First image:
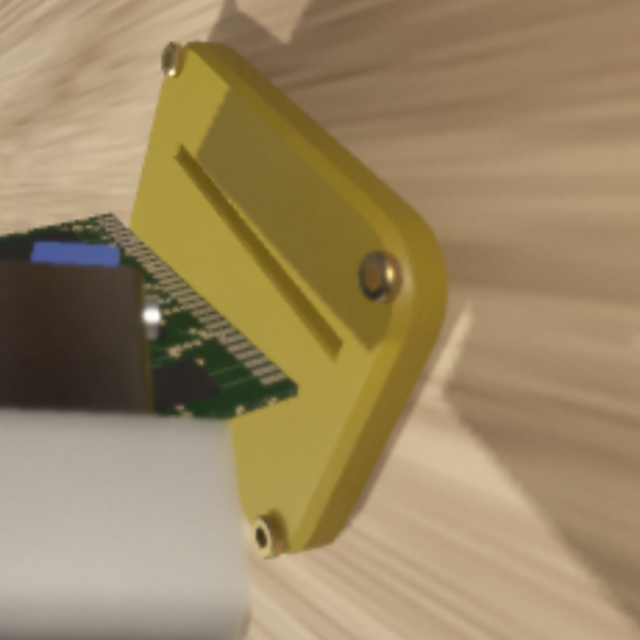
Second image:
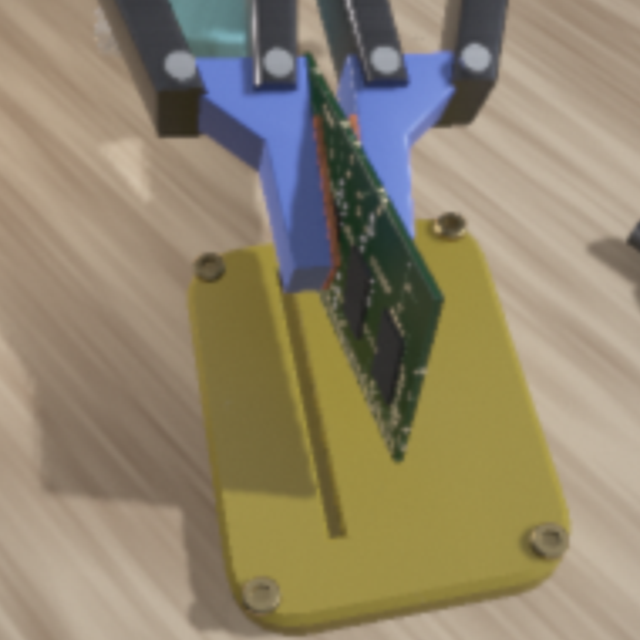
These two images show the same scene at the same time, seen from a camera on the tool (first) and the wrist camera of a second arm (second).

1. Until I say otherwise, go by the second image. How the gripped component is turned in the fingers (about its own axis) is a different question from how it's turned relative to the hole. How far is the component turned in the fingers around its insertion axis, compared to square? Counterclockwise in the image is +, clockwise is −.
8.1°
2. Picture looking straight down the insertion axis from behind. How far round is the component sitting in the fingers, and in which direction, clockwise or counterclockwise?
8.1° counterclockwise
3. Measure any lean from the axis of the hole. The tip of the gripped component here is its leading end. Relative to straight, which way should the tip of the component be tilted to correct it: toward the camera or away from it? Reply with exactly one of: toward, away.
away
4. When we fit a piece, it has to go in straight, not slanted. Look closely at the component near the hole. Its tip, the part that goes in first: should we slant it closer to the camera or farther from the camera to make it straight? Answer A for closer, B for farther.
B
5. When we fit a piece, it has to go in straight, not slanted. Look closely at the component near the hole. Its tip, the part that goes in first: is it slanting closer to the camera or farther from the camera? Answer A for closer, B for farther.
A
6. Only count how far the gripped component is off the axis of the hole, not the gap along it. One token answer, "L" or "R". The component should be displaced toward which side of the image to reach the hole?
L
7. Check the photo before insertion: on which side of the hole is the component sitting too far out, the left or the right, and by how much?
The right, 6.7 mm
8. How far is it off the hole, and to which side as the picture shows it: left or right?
6.7 mm to the right
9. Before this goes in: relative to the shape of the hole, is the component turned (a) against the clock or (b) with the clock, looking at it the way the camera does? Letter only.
a
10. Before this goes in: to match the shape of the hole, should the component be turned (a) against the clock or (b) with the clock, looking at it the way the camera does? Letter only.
b
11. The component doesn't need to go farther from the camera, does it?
No, it doesn't.
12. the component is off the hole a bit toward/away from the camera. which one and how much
away, 5.3 mm
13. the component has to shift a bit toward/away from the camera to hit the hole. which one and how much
toward, 5.3 mm
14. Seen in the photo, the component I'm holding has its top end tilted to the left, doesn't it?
No
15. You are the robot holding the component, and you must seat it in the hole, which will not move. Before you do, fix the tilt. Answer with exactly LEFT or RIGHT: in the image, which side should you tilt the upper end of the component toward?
LEFT
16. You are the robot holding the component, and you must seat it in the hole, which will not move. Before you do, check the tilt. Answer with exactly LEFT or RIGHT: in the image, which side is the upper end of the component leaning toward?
RIGHT
